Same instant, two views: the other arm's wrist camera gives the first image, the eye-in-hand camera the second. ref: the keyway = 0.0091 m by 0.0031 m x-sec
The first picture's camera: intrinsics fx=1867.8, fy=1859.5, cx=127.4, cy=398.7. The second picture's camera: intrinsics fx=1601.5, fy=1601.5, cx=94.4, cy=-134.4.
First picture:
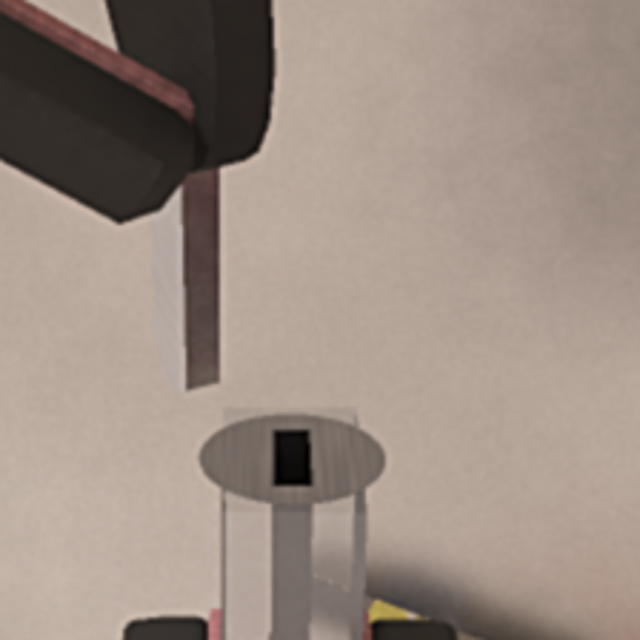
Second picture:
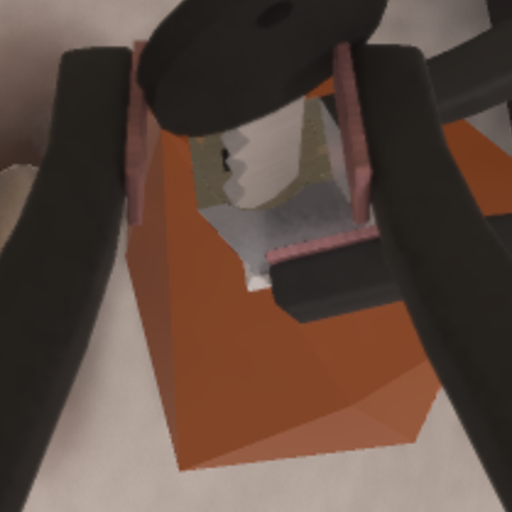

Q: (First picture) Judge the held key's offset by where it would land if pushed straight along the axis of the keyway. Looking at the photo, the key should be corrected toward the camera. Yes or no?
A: No
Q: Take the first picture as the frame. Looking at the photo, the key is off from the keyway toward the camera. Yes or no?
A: Yes
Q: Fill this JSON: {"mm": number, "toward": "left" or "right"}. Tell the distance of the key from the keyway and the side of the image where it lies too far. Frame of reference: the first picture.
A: {"mm": 8.3, "toward": "left"}
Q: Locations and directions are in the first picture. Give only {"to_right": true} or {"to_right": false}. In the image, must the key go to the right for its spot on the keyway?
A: {"to_right": true}
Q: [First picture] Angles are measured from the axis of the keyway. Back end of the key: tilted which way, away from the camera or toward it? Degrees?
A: Toward the camera, 17°
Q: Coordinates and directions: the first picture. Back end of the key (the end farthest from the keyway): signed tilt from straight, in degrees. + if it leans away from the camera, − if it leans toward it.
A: -17°
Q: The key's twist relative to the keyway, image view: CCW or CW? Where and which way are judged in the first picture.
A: CCW
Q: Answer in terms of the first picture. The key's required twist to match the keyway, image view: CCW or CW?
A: CW
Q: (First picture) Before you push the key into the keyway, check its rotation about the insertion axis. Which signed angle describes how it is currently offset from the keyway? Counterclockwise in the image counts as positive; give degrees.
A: +21°
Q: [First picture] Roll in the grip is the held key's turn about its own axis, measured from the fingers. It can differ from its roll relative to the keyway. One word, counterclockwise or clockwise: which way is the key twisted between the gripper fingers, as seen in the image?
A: counterclockwise
